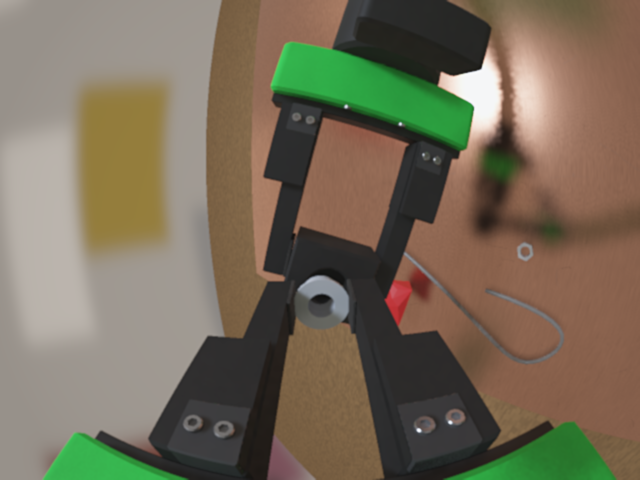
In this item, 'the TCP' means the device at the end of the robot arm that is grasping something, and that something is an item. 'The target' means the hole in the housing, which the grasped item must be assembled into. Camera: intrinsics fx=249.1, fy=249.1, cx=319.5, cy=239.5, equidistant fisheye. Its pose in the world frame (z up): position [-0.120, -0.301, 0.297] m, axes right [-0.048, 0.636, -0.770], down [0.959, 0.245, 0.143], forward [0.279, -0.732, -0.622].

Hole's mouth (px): x=327, y=288
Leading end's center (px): x=320, y=293
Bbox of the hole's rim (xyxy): [307, 269, 347, 305]
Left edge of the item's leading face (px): x=301, y=294
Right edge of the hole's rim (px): x=347, y=287
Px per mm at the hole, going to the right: 1.6
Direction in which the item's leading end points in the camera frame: [-0.03, -0.21, 0.98]
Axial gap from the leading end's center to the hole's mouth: 7.8 mm
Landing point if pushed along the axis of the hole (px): x=320, y=287
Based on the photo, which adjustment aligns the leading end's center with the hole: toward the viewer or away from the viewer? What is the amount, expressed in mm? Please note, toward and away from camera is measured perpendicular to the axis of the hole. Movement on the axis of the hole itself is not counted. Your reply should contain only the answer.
Away, 0.5 mm
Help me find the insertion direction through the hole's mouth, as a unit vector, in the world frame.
[0.02, -0.77, -0.63]
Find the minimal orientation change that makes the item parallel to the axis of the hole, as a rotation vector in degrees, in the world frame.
[1, 2, -2]
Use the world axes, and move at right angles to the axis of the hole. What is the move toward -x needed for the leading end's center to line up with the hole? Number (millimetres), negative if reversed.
0.0
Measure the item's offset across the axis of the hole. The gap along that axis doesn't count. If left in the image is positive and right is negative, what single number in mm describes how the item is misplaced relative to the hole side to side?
+4.5 mm
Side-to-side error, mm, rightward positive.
-4.5 mm
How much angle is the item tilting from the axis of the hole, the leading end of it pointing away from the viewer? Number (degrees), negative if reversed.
3.1
